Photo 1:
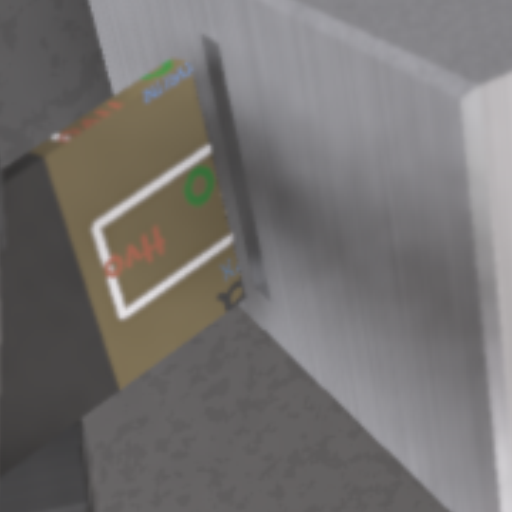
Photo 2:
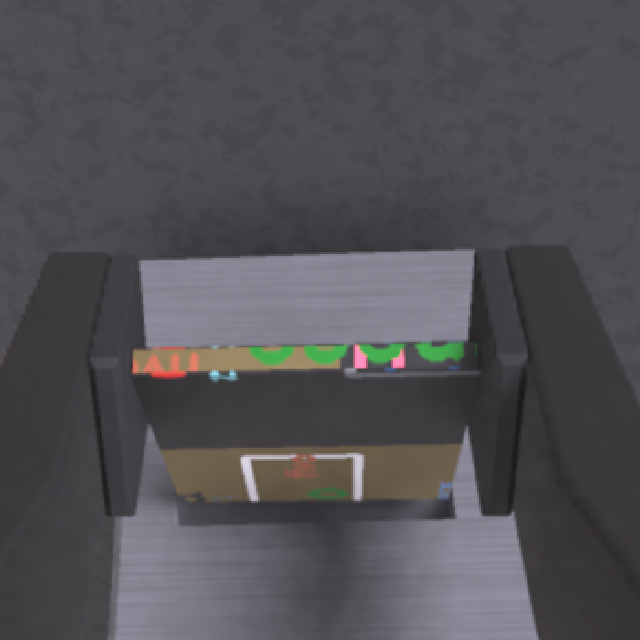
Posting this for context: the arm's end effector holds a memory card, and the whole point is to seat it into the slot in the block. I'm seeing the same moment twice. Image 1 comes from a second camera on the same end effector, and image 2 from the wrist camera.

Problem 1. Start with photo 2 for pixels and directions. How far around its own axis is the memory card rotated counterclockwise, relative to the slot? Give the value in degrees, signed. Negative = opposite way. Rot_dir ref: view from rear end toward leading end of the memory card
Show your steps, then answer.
Across its leading end, its midline runs from [181, 491] to [448, 487]
Matched to the slot, that would run from [181, 495] to [448, 484]
So it's rolled about 2° clockwise
Final answer: -2
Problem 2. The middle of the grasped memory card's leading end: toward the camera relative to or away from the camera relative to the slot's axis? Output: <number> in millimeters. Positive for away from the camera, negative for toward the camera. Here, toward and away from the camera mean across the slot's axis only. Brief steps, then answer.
Photo 2: leading end at [313, 489], slot at [313, 506]
Photo 1: leading end at [212, 183], slot at [237, 174]
Let g be the gap along the axis, d the offset away from photo 2's camera, and s the offset to the right in photo 2
s ≈ 0.0 mm
In photo 2 it looks 1.5 mm out along the axis: 0.57 g + 0.82 d = 1.5
In photo 1 it looks 2.2 mm out along the axis: 0.95 g + 0.26 d - 0.16 s = 2.2
Solving: g = 2.2 mm, d = 0.3 mm
Final answer: 0.3
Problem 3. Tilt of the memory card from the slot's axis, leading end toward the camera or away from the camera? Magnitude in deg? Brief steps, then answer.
Leading end at [313, 489]
30 mm back along its center line: [304, 368]
If it were straight, that would be at [313, 253]
The difference has a component of 99.6 px toward the camera
At about 10.31 px/mm, that's 99.6 / 10.31 = 9.7 mm
Its rear end leans asin(9.7 / 30) = 19° that way, so its leading end points away from the camera
Final answer: away, 19 deg
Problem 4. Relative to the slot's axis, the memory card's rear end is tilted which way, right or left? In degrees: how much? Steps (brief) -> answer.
Leading end at [313, 489]
30 mm back along its center line: [304, 368]
If it were straight, that would be at [313, 253]
The difference has a component of 9.4 px left
At about 13.98 px/mm, that's 9.4 / 13.98 = 0.7 mm
Its rear end leans asin(0.7 / 30) = 1° that way, so its leading end points right
Final answer: left, 1 deg
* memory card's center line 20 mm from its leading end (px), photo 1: [35, 306]
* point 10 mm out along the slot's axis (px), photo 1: [130, 219]
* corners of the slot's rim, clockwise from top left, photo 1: [199, 32], [218, 43], [272, 303], [254, 287]
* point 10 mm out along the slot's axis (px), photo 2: [313, 440]
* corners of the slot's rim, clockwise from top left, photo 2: [174, 493], [452, 487], [456, 519], [173, 526]
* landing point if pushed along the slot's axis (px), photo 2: [313, 503]
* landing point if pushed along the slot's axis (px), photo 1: [236, 173]
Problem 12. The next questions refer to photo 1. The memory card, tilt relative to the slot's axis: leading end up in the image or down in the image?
up
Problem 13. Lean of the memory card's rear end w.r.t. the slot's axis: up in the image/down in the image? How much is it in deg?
down, 11 deg
